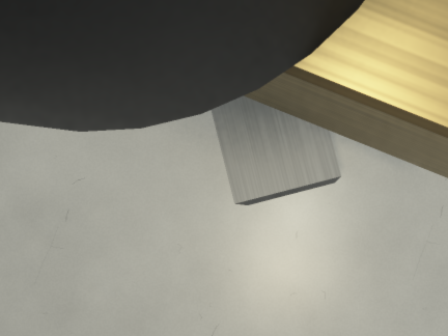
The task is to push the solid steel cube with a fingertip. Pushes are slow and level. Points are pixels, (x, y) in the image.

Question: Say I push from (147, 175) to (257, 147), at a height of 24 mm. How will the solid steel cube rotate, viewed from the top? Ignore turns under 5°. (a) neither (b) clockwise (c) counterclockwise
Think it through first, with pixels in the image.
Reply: In the image, it goes mostly right.
The center of mass is at (277, 144).
The push's line passes through the center of mass.
Pushing right, through the center of mass, slides it with almost no turn.
Answer: a
